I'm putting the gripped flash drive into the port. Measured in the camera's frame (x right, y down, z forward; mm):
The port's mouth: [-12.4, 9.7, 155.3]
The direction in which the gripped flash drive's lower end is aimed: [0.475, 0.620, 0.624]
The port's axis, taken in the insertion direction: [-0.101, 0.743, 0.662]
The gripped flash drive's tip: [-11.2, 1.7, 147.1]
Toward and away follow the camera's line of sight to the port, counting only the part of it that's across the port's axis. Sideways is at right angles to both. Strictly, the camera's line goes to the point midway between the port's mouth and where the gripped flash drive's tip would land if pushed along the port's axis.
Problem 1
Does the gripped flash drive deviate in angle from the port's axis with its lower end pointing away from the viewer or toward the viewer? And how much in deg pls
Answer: Away, 3°
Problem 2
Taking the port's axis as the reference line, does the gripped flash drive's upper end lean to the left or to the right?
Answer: Left
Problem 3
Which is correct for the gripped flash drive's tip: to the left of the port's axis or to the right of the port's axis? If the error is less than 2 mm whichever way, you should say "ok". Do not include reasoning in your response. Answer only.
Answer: ok
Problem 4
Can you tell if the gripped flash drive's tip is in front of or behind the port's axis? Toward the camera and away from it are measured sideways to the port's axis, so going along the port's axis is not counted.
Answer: In front
